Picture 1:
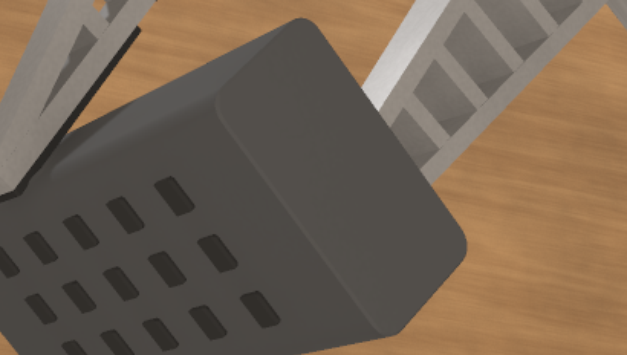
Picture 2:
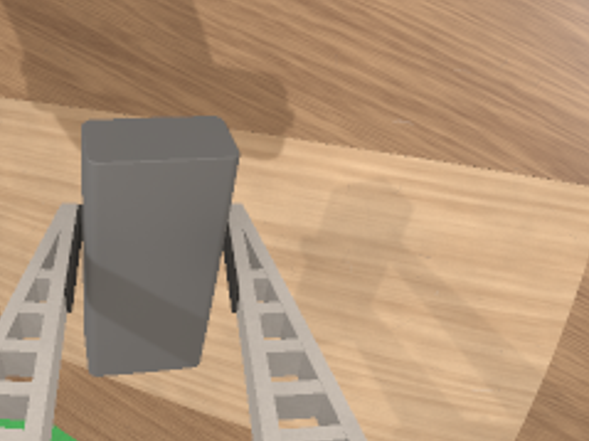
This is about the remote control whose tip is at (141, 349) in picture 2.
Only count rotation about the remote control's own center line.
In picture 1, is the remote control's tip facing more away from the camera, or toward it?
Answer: toward
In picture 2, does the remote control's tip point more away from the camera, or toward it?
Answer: away
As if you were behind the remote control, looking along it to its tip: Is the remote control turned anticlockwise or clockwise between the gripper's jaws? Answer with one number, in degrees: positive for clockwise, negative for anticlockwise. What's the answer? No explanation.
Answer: -9
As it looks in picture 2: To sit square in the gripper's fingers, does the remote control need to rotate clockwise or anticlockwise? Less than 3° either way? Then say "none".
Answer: clockwise
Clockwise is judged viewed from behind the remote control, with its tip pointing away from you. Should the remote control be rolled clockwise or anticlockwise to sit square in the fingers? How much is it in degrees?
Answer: clockwise, 9°
